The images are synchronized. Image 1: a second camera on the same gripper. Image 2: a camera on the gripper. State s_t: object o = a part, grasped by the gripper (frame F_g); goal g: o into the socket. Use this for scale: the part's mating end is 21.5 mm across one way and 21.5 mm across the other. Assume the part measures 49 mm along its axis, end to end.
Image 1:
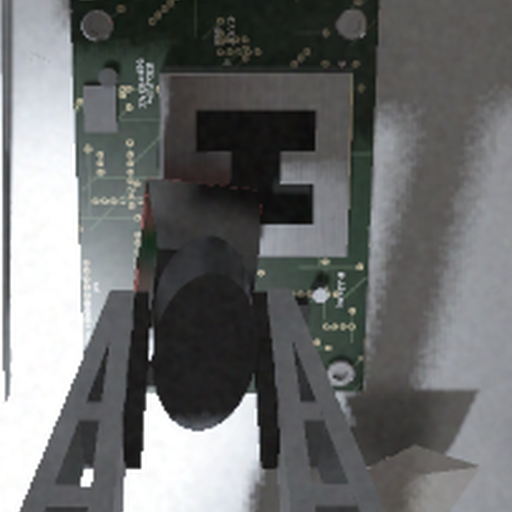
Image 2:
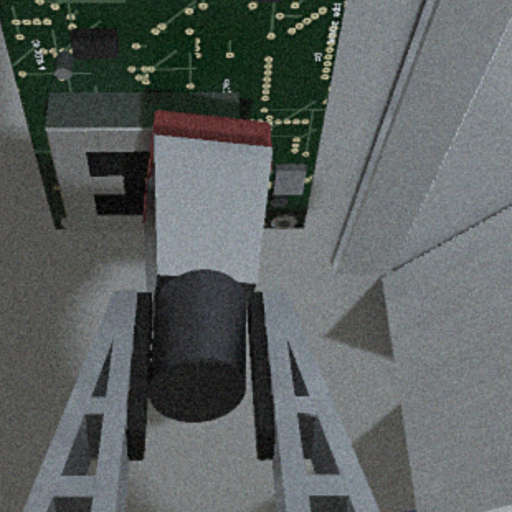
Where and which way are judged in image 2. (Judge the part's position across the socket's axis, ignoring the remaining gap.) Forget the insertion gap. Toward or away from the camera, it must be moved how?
Away from the camera
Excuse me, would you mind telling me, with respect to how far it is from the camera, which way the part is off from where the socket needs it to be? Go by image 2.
Too near the camera
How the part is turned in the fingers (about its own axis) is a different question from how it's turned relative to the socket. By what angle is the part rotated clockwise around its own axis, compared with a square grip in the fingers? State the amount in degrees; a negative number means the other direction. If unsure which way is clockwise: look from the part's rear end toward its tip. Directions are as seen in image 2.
7
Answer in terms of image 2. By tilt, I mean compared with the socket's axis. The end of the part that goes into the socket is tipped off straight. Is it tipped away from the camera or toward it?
away
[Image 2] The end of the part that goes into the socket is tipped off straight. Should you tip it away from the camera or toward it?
toward
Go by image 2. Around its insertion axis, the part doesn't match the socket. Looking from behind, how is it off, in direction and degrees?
Clockwise by 7°
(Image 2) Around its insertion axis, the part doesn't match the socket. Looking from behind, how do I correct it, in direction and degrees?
Counter-clockwise by 7°
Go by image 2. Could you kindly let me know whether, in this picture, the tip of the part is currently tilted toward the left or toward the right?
The tip is tilted toward the right.
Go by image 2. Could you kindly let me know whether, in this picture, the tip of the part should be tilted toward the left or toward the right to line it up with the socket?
The tip should be tilted toward the left.
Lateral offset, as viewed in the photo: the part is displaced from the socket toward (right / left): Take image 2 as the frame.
Right
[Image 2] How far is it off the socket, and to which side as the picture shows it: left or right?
11.5 mm to the right
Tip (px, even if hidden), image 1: (194, 233)
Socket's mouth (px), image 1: (255, 167)
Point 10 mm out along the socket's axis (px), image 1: (258, 181)
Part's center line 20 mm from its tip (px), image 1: (197, 273)
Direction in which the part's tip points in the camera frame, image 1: [-0.04, -0.27, 0.96]
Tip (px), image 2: (205, 150)
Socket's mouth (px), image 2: (147, 185)
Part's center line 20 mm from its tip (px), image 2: (202, 236)
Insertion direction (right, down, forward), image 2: [0.00, -0.81, 0.59]
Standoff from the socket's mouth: 0.0009 m
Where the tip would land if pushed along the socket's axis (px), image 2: (205, 146)
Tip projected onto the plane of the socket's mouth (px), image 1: (194, 231)
